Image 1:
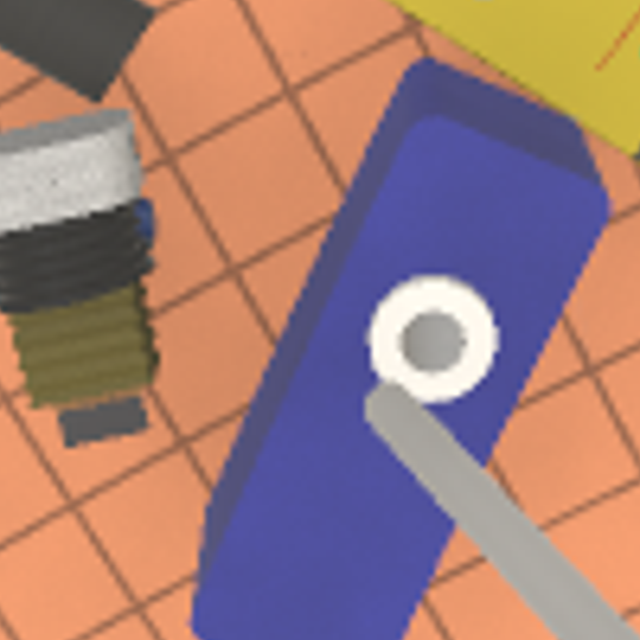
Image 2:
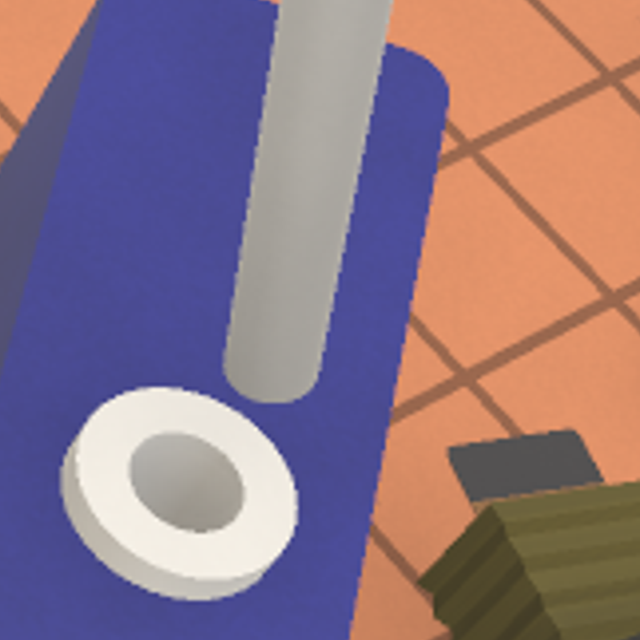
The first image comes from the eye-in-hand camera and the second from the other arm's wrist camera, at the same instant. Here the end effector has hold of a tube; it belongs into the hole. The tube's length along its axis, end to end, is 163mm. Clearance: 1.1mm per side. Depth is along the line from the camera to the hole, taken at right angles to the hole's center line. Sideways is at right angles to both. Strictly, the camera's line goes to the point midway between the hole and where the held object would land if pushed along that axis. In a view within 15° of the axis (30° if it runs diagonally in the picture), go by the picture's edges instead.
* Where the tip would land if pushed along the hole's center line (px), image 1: (387, 391)
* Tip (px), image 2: (271, 366)
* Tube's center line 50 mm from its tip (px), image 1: (522, 553)

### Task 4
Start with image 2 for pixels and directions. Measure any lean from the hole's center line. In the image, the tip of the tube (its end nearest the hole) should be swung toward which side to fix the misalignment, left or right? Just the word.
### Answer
left

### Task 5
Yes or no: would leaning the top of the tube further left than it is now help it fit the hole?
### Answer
no

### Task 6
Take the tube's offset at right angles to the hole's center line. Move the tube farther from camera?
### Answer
No
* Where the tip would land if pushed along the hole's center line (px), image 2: (240, 406)
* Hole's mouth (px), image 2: (186, 481)
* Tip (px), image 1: (388, 405)
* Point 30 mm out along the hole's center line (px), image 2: (356, 260)
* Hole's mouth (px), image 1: (432, 342)
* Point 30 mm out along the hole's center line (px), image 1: (440, 415)
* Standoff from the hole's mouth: 5.8 mm

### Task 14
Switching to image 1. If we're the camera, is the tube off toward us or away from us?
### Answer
away from us
